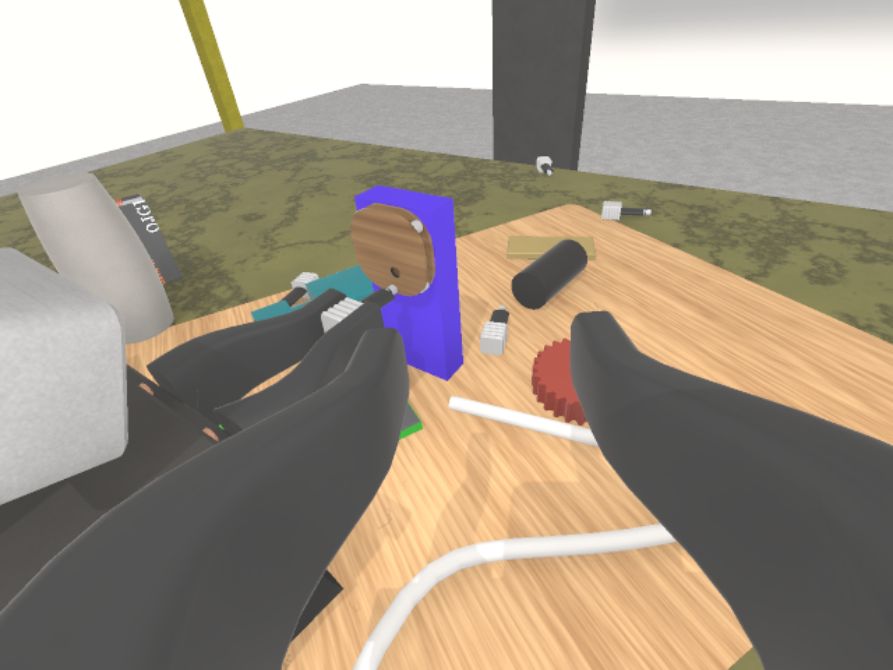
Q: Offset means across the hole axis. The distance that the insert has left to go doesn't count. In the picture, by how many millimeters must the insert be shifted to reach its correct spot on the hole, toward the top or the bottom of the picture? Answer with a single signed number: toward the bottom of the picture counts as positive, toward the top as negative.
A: -5 mm

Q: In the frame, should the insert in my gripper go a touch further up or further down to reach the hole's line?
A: up

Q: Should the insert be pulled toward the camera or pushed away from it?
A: pulled

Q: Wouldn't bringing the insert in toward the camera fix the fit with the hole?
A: Yes

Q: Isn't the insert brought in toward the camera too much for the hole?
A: No
